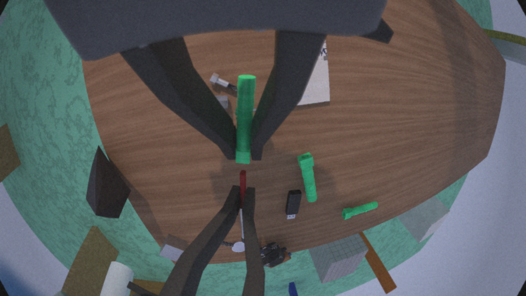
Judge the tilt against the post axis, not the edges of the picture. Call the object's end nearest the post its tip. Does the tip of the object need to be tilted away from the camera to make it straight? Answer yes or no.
no
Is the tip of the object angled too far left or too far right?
Too far left
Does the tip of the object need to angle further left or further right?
Further right
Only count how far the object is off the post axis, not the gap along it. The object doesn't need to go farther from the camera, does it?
No, it doesn't.
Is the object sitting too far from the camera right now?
Yes
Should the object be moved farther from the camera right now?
No
